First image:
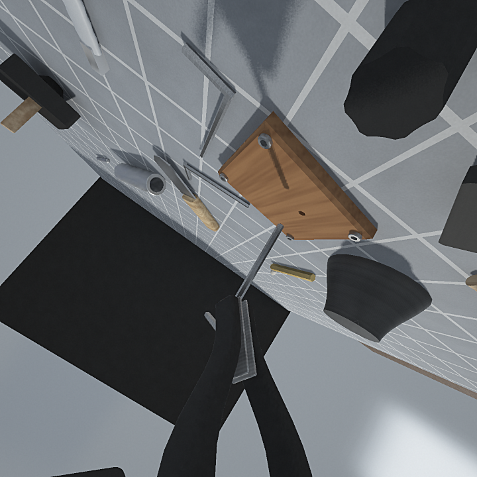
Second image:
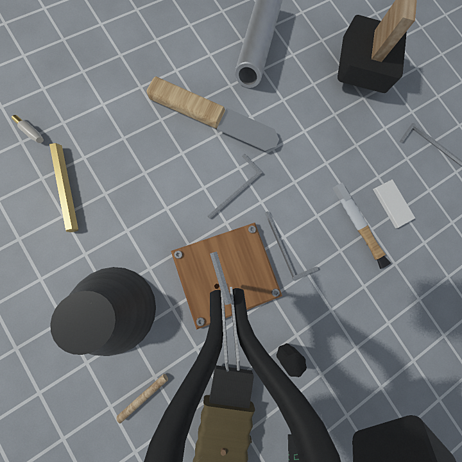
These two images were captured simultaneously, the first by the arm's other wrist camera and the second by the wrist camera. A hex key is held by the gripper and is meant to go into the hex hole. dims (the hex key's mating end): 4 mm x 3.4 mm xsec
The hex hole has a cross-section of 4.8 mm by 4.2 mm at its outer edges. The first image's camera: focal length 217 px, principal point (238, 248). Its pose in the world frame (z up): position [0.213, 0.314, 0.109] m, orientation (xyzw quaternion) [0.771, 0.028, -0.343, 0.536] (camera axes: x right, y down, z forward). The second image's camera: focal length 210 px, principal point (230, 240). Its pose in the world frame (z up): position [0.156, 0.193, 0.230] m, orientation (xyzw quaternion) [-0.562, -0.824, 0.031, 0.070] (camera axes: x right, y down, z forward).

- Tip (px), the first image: (281, 224)
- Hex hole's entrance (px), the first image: (301, 213)
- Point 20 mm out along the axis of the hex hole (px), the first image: (284, 240)
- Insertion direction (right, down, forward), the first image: [0.56, -0.81, 0.19]
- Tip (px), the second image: (226, 285)
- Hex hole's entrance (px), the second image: (216, 286)
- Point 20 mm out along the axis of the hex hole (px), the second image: (217, 288)
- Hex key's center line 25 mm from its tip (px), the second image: (226, 289)
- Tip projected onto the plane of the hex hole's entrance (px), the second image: (225, 283)
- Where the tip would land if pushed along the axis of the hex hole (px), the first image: (294, 205)
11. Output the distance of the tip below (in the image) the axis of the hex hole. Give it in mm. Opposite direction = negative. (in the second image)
-1.9
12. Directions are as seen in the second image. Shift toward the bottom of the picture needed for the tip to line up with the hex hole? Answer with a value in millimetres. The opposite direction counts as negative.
1.9
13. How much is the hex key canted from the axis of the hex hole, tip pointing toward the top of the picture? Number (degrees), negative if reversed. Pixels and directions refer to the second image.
1
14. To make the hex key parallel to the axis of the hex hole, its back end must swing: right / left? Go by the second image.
Right
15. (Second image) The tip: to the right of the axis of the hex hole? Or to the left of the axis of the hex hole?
Right
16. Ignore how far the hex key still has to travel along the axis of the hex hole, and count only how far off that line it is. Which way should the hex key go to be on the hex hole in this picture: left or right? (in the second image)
left
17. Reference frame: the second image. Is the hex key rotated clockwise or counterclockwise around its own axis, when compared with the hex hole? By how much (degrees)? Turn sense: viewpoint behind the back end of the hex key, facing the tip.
Can't tell exactly from this view: somewhere between 43 degrees clockwise and 4 degrees counterclockwise. A closer look or another angle would help.
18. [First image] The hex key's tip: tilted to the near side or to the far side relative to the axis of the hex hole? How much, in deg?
1 degree to the near side
